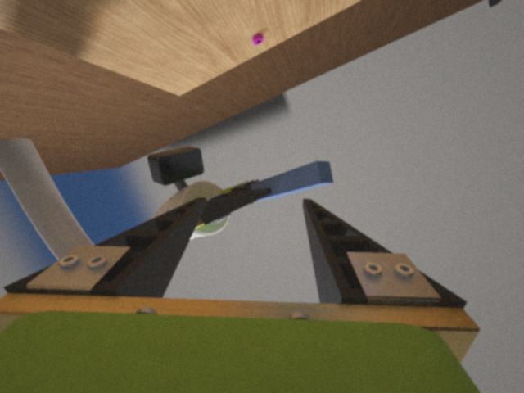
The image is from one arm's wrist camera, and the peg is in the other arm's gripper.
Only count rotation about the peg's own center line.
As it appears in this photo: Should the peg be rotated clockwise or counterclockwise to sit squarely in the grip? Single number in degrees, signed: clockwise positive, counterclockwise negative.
-16
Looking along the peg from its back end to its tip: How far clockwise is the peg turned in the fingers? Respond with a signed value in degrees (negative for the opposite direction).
-16
